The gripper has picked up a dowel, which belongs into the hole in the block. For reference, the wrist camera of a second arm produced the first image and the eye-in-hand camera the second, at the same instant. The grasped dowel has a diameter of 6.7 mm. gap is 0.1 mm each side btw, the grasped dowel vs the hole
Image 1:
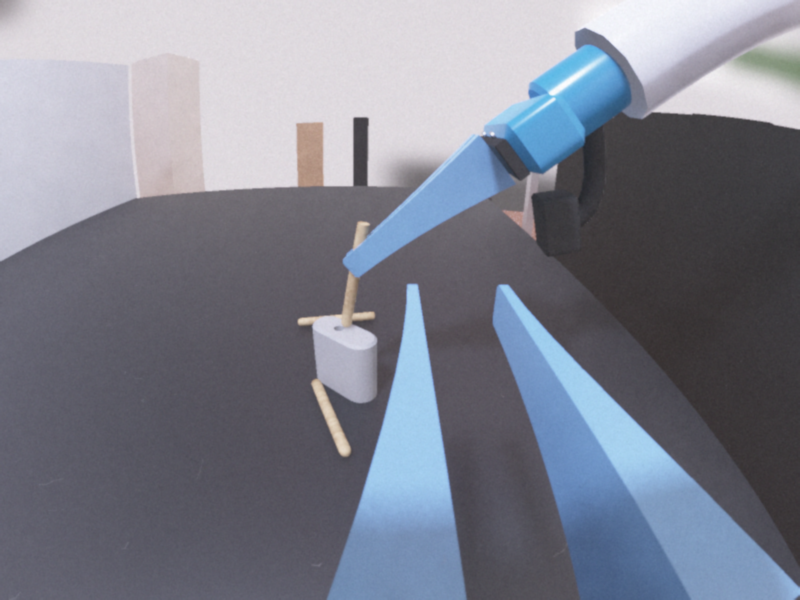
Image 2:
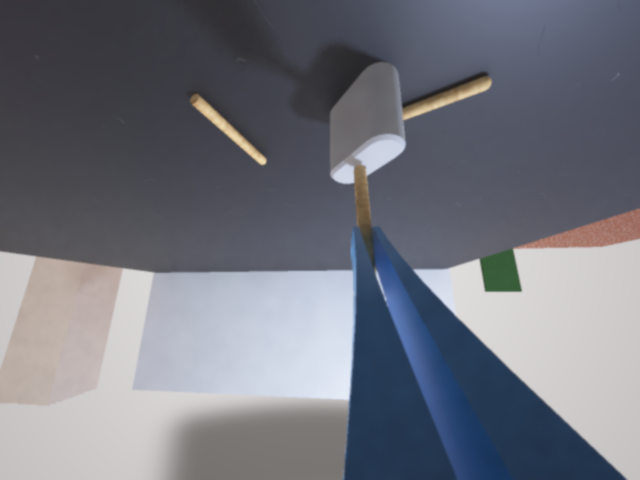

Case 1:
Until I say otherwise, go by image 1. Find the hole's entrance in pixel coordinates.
[339, 328]
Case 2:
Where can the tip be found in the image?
[345, 326]
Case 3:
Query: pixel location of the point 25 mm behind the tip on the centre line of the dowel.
[351, 291]
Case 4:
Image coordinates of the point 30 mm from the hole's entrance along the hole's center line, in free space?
[337, 284]
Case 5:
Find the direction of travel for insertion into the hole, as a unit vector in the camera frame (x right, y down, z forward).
[-0.03, 0.89, 0.45]
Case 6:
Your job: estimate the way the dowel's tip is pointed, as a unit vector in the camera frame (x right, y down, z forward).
[-0.20, 0.87, 0.46]
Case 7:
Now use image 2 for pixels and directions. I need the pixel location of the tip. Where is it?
[359, 166]
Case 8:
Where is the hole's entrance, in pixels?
[359, 168]
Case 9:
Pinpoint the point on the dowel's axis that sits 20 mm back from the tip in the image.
[362, 197]
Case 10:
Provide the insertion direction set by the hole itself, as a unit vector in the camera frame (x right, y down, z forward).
[0.00, -0.97, 0.25]
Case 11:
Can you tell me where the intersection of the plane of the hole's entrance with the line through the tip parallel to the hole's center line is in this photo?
[359, 164]
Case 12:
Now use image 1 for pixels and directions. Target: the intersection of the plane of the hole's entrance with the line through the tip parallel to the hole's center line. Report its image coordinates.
[345, 328]
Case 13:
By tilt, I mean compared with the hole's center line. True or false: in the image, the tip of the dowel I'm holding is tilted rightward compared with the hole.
False
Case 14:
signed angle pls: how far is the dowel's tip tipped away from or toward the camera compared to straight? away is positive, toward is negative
+3°
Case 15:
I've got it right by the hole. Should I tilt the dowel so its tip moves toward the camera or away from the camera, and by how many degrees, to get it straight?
Tip toward the camera, 3°
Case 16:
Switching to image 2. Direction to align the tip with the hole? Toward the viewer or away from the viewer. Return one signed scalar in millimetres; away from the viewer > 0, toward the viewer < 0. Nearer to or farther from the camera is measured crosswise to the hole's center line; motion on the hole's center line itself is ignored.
4.2
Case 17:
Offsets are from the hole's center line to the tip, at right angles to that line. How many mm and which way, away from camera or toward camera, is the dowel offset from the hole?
4.2 mm toward the camera.
